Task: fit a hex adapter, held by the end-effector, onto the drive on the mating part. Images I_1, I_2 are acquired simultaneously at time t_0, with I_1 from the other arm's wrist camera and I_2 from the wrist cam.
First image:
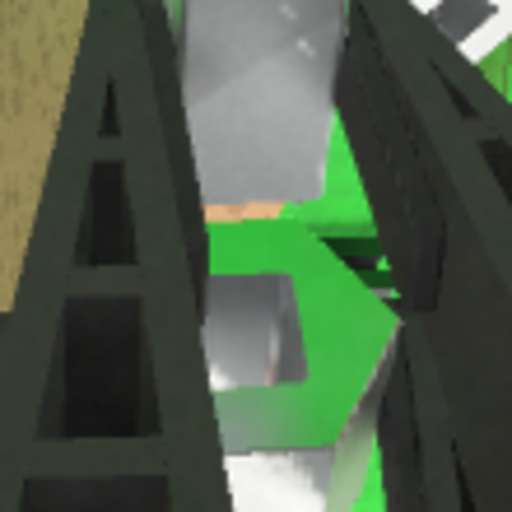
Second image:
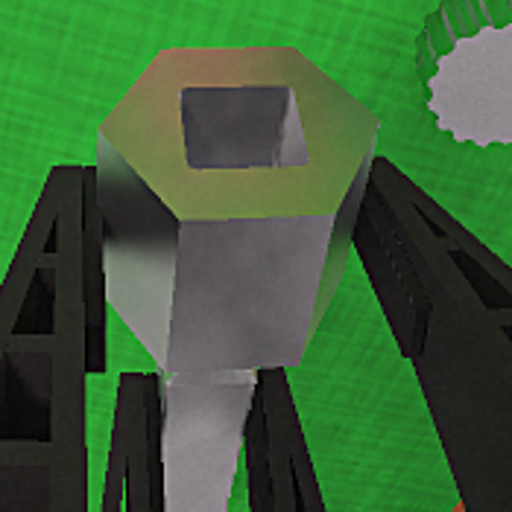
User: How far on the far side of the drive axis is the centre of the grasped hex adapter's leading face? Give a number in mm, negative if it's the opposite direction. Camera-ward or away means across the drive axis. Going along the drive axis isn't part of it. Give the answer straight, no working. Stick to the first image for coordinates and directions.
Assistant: -3.5
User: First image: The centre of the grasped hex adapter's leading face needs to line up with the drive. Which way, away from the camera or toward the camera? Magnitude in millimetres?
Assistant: 3.5 mm away
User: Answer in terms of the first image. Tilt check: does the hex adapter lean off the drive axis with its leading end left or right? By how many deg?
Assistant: 0.0°
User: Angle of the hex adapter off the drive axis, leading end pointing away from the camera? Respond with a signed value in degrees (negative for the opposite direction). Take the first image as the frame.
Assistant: 0.0
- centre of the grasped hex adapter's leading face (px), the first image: [227, 329]
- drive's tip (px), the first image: [235, 164]
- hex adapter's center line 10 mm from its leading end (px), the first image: [219, 395]
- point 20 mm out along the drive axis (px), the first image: [218, 315]
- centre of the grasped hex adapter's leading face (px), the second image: [220, 283]
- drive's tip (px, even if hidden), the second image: [208, 340]
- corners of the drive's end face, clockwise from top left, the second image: [169, 312], [241, 309], [250, 368], [173, 371]
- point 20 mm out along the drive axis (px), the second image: [221, 250]
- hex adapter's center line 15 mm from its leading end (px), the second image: [231, 204]
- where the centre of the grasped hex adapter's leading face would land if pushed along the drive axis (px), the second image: [209, 360]
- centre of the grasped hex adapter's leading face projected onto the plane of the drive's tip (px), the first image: [243, 195]
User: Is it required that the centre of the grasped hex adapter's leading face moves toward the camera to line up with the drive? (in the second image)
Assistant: no
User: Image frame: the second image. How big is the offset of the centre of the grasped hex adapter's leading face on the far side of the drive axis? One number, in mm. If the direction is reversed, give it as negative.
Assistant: -3.6
